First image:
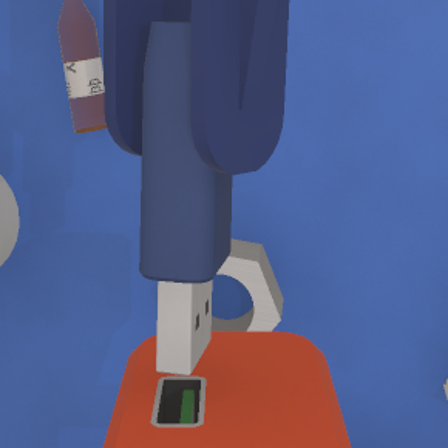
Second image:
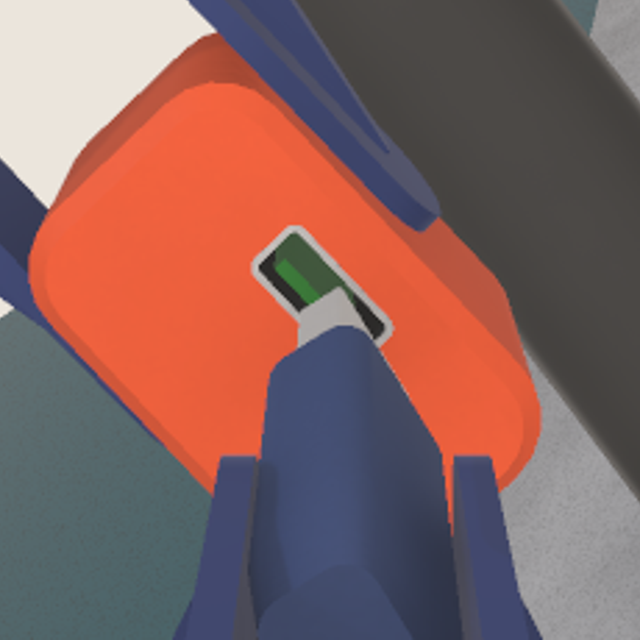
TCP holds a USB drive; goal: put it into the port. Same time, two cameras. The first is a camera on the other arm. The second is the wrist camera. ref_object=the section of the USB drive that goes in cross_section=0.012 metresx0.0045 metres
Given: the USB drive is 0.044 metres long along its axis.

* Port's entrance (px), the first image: (179, 400)
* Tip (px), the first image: (184, 355)
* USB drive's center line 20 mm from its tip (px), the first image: (188, 204)
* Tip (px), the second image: (354, 355)
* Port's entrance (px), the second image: (322, 297)
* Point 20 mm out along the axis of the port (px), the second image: (322, 398)
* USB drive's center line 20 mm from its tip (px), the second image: (355, 471)
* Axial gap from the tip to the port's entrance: 3.8 mm
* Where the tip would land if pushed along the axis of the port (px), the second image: (353, 337)
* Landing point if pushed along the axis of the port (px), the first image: (184, 384)
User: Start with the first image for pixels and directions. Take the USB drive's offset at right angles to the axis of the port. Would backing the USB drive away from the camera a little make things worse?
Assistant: Yes
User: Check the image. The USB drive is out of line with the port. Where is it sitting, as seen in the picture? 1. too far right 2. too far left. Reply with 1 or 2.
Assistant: 1
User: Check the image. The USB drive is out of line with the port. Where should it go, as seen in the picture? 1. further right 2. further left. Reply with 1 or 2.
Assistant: 2
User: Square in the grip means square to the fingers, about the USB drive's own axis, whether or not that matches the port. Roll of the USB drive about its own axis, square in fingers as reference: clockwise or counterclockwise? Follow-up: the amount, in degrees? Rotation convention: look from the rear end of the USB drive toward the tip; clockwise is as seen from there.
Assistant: 32° counterclockwise
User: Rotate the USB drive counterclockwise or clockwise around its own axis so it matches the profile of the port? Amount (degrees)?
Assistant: 12° counterclockwise
